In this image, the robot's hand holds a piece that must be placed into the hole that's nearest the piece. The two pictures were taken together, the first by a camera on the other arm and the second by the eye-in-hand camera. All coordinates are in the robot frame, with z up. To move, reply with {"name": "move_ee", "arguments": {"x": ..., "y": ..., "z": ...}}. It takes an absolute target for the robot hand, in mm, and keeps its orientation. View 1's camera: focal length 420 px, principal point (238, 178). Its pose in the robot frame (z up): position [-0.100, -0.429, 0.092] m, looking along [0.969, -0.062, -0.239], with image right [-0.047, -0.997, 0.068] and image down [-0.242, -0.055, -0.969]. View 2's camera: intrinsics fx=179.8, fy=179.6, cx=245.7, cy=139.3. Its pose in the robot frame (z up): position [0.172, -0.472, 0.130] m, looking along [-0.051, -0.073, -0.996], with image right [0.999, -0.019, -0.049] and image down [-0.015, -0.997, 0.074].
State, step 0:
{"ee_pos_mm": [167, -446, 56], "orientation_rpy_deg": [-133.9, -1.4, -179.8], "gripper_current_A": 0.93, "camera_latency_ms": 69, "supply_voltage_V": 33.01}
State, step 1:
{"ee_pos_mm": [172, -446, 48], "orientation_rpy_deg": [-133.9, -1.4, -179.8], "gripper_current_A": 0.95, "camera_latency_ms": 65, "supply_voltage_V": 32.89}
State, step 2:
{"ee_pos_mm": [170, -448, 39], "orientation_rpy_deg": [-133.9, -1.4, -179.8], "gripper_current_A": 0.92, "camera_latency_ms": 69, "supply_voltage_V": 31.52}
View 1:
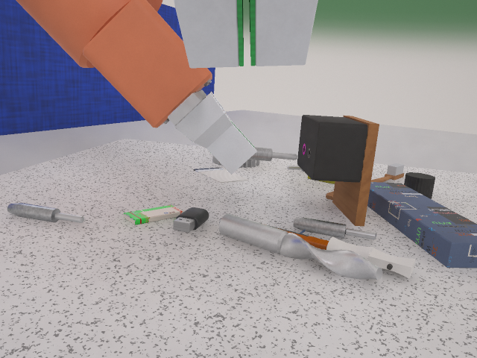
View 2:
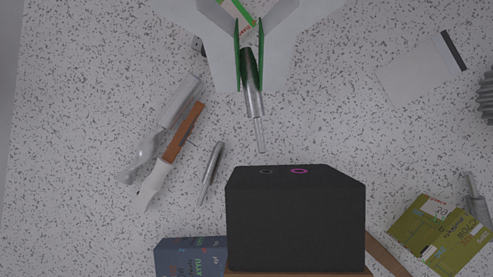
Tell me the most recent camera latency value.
69 ms
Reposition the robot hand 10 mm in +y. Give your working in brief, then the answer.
Now at [170, -448, 39]
Move by [0, 10, 0]
x: 170 + 0 = 170
y: -448 + 10 = -438
z: 39 + 0 = 39
Final answer: {"name": "move_ee", "arguments": {"x": 170, "y": -438, "z": 39}}
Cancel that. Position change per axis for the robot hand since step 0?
[3, -2, -17]
